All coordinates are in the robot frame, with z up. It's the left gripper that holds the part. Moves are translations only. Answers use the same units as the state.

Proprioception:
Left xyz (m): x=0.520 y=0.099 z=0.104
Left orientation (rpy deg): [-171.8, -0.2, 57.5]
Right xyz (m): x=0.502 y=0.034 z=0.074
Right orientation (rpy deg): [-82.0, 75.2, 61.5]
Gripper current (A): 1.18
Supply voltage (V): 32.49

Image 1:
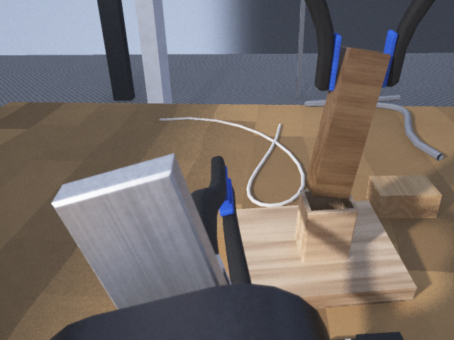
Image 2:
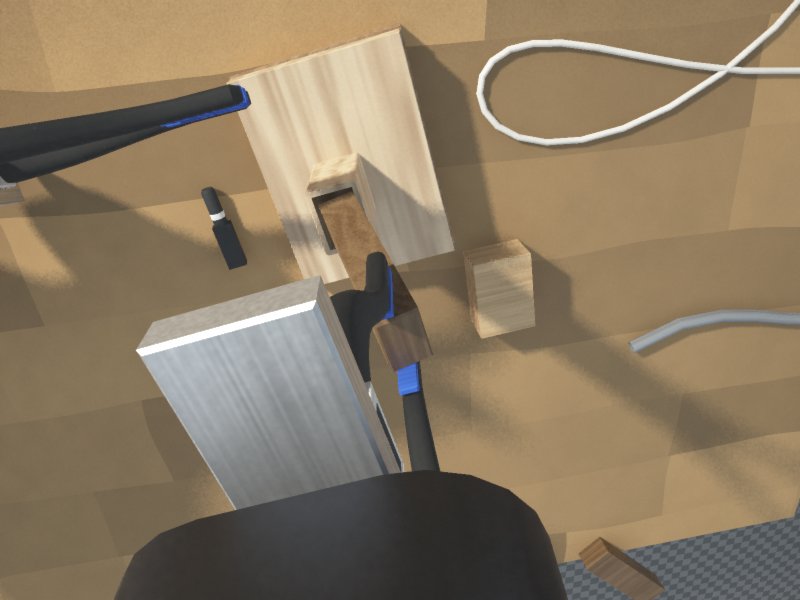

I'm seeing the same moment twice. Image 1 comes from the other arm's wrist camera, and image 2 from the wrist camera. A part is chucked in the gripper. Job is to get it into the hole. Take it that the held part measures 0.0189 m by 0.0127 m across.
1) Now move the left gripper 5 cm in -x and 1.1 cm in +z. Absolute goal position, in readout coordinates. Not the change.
x=0.470 y=0.099 z=0.115
